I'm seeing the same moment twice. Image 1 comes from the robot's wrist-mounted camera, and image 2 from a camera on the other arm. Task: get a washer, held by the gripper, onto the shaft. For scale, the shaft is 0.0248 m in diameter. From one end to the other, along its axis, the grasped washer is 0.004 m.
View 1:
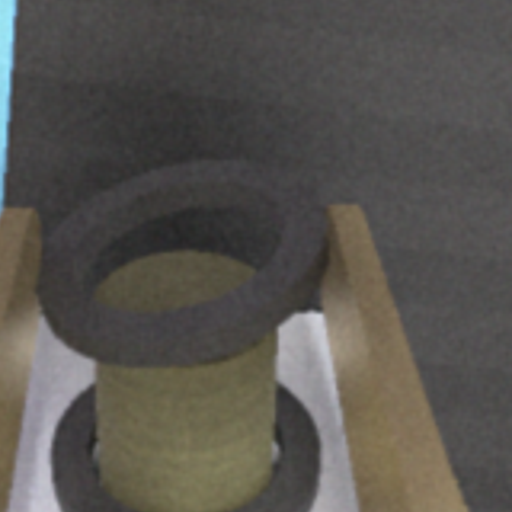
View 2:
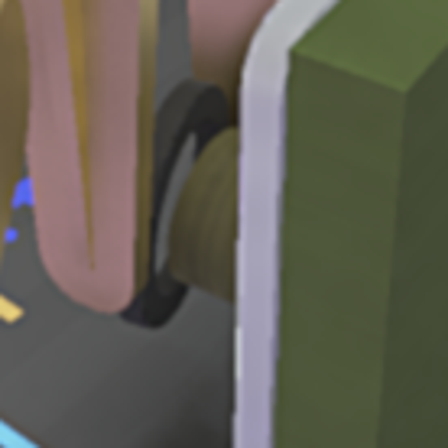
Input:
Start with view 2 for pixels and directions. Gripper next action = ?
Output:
Swing the washer's tail end 8° up in the image and 10° away from the camera, pivoting on its leading end. Move the washer 1.6 mm up in the image and 1.8 mm towards the camera. Then push it straight on.
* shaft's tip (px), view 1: (185, 304)
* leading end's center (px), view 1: (185, 267)
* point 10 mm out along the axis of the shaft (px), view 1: (184, 241)
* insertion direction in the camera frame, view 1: [0.00, 0.87, 0.49]
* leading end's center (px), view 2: (188, 206)
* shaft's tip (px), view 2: (211, 204)
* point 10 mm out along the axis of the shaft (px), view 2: (157, 181)
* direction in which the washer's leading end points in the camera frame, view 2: [0.96, 0.20, -0.20]
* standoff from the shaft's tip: 4.3 mm
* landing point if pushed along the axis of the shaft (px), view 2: (212, 215)
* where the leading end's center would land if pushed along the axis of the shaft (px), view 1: (185, 293)
